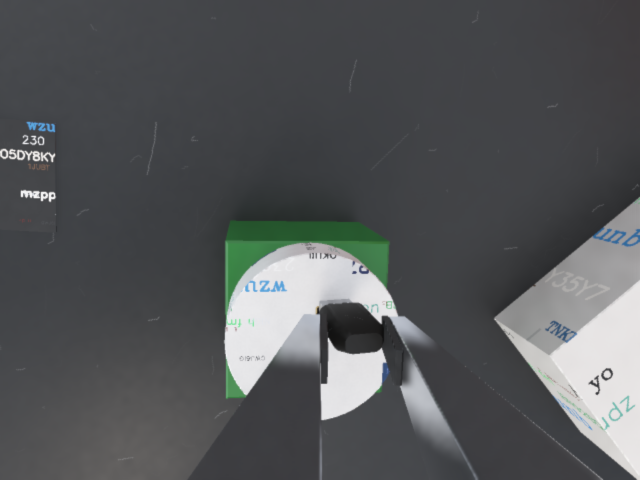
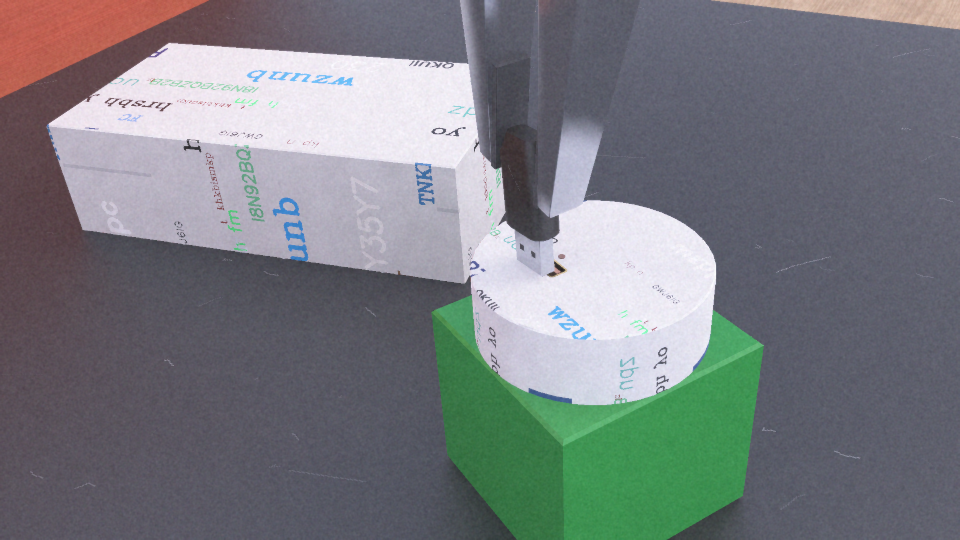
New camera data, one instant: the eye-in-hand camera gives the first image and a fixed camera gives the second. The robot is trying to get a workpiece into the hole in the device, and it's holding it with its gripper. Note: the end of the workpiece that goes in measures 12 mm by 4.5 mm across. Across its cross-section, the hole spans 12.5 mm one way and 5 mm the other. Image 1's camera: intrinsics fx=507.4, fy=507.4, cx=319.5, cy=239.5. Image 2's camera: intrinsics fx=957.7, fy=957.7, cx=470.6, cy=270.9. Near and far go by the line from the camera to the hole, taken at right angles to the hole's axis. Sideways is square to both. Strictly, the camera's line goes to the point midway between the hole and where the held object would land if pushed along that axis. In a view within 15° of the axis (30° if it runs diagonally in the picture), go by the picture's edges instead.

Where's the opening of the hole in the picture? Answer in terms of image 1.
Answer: [332, 313]
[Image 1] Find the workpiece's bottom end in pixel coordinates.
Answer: [334, 305]
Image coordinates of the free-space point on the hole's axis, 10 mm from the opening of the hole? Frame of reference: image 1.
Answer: [337, 321]
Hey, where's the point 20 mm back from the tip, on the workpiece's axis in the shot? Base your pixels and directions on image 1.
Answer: [347, 322]
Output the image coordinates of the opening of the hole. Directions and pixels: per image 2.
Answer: [546, 263]
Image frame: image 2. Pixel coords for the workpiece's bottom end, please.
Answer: [535, 265]
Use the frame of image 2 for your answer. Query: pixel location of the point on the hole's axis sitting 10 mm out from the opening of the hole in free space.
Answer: [545, 233]
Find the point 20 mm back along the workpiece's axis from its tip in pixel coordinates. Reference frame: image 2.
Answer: [530, 202]
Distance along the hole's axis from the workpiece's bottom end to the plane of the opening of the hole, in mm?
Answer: 0.5 mm
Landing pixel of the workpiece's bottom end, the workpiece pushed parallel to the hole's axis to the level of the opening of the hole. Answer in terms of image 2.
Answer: [535, 267]
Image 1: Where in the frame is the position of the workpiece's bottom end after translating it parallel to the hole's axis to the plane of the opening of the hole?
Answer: [333, 304]
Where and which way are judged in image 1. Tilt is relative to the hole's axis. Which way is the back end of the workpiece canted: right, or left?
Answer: It's canted right.
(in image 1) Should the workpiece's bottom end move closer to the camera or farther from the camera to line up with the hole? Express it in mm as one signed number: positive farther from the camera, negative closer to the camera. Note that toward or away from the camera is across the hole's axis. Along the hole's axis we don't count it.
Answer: 2.8
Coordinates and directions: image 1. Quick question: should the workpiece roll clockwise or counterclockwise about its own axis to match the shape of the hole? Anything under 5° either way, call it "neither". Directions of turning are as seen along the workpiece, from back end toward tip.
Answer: neither
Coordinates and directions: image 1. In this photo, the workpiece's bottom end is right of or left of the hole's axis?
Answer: Right
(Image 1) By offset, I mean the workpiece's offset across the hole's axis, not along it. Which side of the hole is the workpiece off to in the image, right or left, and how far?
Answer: Right, 1.9 mm
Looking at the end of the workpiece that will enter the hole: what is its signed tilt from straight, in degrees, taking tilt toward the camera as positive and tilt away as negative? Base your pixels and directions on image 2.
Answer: 3°
